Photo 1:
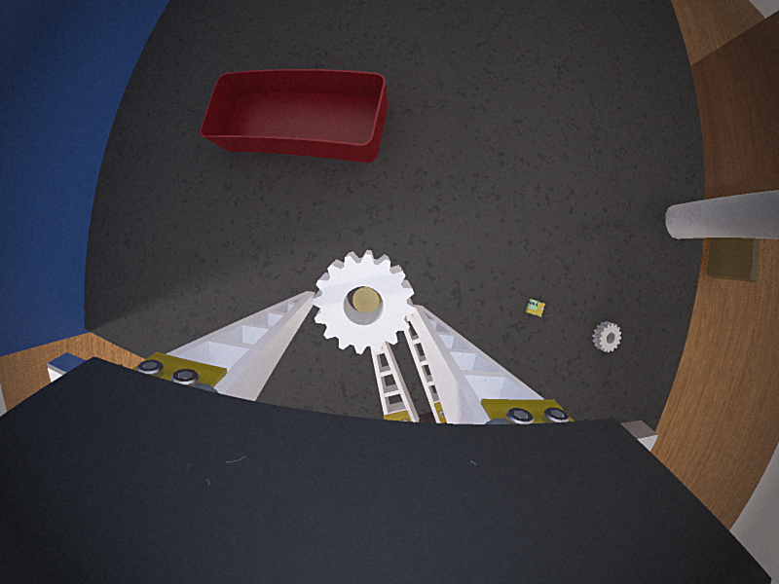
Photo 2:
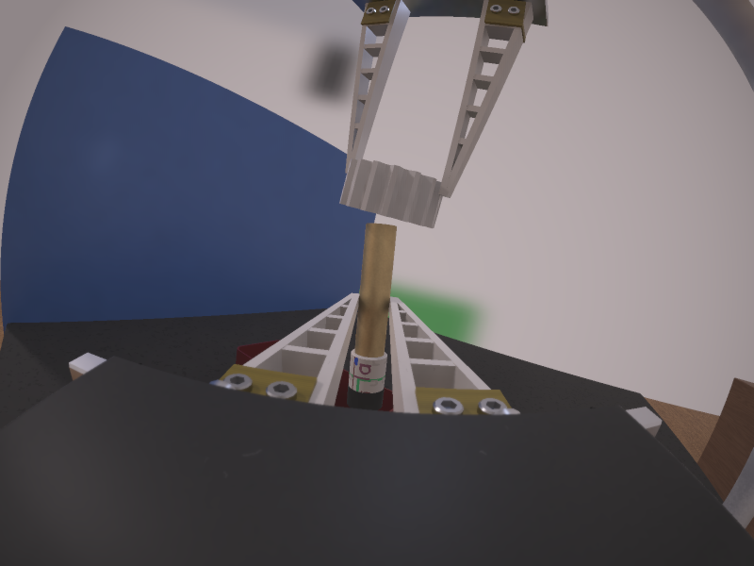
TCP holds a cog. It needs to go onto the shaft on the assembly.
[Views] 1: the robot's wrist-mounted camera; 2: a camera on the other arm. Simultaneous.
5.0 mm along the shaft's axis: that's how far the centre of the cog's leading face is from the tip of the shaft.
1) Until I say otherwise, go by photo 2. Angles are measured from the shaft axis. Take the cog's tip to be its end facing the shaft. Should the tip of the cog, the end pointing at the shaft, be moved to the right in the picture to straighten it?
Yes
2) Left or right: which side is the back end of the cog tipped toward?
Right
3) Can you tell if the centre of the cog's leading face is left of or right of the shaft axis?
Right
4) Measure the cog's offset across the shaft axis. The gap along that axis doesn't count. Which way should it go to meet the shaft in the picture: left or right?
Left
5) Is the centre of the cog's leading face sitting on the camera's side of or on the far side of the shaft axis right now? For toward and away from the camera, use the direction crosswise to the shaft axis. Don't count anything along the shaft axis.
Far side
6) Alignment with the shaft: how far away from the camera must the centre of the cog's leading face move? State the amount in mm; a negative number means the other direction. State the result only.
-3
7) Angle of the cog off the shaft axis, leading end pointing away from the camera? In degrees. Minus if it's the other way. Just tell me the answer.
+8.5
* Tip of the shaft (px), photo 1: [365, 300]
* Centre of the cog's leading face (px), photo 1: [364, 295]
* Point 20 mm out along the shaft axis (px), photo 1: [355, 308]
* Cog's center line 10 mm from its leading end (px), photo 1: [364, 300]
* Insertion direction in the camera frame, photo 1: [0.16, -0.13, 0.98]
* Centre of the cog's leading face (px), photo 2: [386, 215]
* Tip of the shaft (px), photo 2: [381, 225]
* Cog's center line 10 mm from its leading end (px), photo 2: [392, 193]
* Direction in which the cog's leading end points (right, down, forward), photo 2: [-0.26, 0.93, 0.25]
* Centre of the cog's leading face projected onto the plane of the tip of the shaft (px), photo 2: [385, 226]
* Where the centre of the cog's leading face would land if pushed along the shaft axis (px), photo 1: [367, 293]
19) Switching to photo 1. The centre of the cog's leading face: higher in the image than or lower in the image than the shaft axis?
Higher
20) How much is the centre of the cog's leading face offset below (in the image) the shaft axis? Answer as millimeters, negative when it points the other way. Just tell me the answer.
-3
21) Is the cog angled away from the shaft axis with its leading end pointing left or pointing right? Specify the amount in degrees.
11.8° left
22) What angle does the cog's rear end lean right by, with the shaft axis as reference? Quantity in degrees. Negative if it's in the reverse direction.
+11.8
